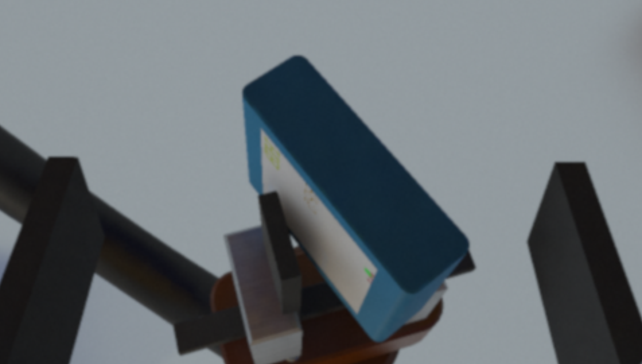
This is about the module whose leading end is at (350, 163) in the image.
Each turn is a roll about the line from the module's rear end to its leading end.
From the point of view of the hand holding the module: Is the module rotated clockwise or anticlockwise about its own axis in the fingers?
Clockwise

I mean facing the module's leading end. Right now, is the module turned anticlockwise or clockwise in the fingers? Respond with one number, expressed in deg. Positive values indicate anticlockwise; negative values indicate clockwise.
22
